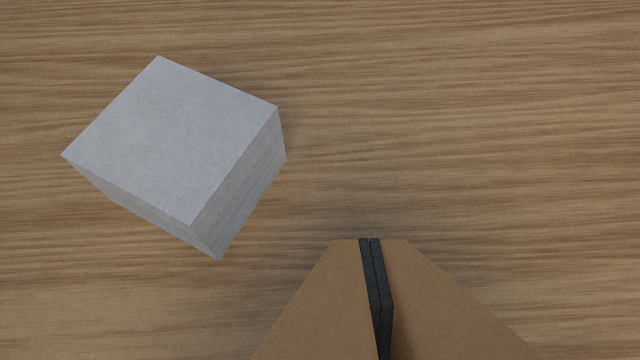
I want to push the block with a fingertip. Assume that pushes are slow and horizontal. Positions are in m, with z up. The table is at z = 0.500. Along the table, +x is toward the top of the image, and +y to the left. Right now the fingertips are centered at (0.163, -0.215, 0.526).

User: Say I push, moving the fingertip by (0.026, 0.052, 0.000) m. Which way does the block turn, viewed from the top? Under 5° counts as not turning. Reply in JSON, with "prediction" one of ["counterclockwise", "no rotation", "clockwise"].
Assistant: {"prediction": "clockwise"}

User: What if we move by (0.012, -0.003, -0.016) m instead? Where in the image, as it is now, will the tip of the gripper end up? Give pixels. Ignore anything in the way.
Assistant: (369, 241)

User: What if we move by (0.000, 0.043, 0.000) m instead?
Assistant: (193, 266)
